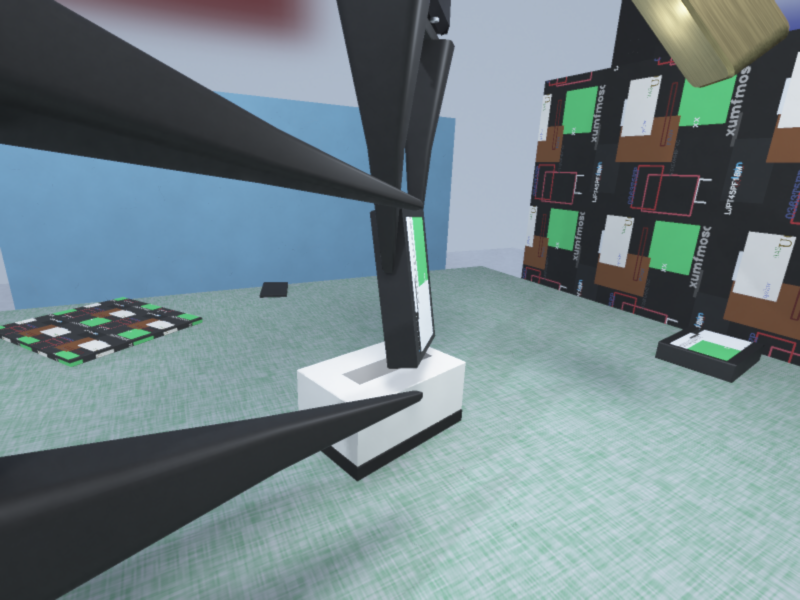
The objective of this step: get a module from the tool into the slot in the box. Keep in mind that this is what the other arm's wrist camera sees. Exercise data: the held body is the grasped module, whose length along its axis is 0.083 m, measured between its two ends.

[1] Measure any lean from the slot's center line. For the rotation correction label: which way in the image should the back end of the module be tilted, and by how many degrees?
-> Right, 8°

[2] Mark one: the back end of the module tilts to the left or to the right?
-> left

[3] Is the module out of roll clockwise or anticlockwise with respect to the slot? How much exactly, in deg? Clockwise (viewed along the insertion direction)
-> anticlockwise, 33 deg

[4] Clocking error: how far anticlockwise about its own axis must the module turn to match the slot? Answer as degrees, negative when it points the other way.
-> -33

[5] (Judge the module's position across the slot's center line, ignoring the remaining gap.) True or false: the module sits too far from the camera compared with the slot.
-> False

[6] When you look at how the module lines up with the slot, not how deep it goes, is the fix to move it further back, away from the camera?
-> Yes

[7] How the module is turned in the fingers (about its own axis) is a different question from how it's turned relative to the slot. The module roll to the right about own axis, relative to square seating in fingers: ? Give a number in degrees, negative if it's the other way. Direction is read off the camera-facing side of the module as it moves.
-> 1

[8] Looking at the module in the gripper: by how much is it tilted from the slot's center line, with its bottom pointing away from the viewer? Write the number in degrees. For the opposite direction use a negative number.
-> -7

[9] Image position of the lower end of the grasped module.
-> (414, 351)

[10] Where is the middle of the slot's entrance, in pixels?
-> (389, 364)

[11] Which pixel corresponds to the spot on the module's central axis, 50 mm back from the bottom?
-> (405, 268)

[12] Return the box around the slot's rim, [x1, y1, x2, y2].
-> [341, 347, 432, 385]

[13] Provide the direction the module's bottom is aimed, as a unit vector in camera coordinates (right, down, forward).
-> [0.10, 0.98, 0.16]

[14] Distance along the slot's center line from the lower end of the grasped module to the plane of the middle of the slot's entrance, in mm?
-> 14.6 mm

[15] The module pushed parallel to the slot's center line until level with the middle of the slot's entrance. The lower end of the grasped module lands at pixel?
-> (413, 373)

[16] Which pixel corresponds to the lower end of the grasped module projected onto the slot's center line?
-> (390, 343)

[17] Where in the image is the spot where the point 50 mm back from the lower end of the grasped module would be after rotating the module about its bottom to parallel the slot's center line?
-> (418, 270)
